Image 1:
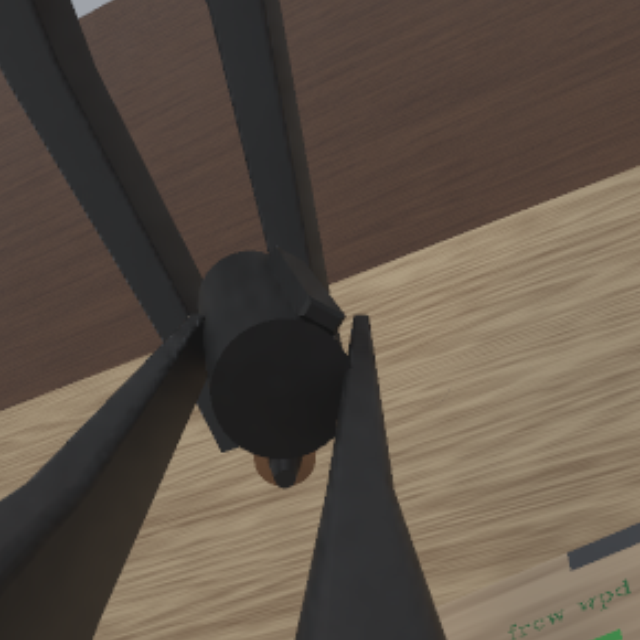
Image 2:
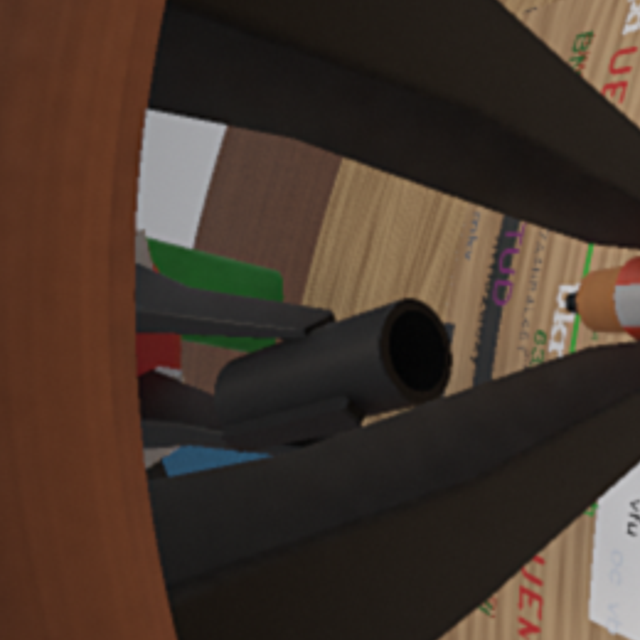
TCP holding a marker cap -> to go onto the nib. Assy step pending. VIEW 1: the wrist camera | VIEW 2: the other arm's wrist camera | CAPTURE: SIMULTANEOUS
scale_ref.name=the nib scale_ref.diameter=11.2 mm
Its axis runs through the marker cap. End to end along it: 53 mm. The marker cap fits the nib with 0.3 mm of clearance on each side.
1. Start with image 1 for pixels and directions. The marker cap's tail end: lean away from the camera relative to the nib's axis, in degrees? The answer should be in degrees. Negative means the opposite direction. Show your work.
Leading end at (249,301)
50 mm back along its center line: (280,382)
If it were straight, that would be at (240,467)
The difference has a component of 81.0 px closer to the camera
At about 8.2 px/mm, that's 81.0 / 8.2 = 9.9 mm
Its tail end leans asin(9.9 / 50) = 11° that way, so its leading end points farther from the camera
Final answer: -11

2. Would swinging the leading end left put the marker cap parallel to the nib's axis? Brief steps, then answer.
Leading end at (249,301)
50 mm back along its center line: (280,382)
If it were straight, that would be at (240,467)
The difference has a component of 38.9 px right
At about 9.23 px/mm, that's 38.9 / 9.23 = 4.2 mm
Its tail end leans asin(4.2 / 50) = 5° that way, so its leading end points left
Final answer: no

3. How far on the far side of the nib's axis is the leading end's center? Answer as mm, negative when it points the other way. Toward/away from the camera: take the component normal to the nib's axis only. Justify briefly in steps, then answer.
Image 1: leading end at (249,301), nib at (285,479)
Image 2: leading end at (417,350), nib at (571,303)
Let g be the gap along the axis, d the offset away from image 1's camera, and s the offset to the right in image 1
s ≈ -5.8 mm
In image 1 it looks -26.1 mm out along the axis: 0.49 g + 0.87 d + 0.03 s = -26.1
In image 2 it looks 23.9 mm out along the axis: 0.7 g - 0.67 d - 0.25 s = 23.9
Solving: g = 2.3 mm, d = -31.1 mm
Final answer: -31.1

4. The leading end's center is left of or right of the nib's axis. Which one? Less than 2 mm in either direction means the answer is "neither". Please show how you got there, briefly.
Leading end at (249,301), nib at (285,479)
Gap along the axis ≈ 2.3 mm
Pushed straight on, it lands at (250,296)
Its miss has a component of 38.0 px left
Scale that way ≈ 6.52 px/mm
Offset = 38.0 / 6.52 = 5.8 mm
Final answer: left
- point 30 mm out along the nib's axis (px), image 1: (286,588)
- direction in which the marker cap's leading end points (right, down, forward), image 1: [-0.17, -0.19, 0.97]
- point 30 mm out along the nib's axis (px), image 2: (467,309)
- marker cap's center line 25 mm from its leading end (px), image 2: (325,376)
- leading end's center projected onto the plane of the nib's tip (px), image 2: (426,350)
